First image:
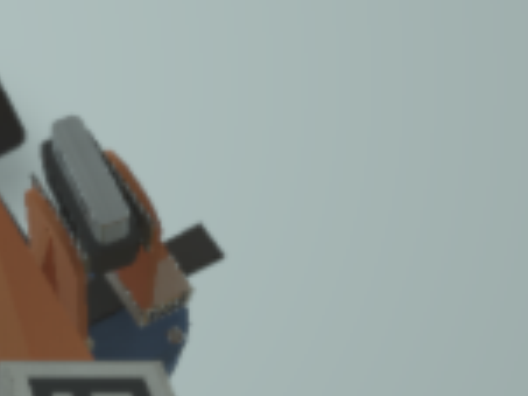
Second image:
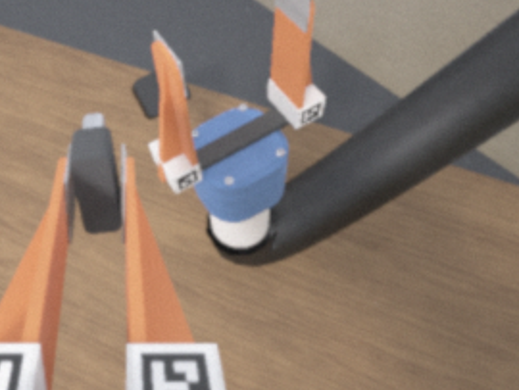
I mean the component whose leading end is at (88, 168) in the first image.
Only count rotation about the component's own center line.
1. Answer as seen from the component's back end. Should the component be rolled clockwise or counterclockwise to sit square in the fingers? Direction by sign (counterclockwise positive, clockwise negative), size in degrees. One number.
-8.1
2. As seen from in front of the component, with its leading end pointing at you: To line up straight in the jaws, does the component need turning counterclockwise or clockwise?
counterclockwise
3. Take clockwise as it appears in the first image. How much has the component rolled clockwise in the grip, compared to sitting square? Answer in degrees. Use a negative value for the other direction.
8.1
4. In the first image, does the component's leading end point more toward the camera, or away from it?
toward
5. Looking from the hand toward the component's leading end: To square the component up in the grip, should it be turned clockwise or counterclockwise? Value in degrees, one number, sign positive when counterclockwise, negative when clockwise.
-8.1
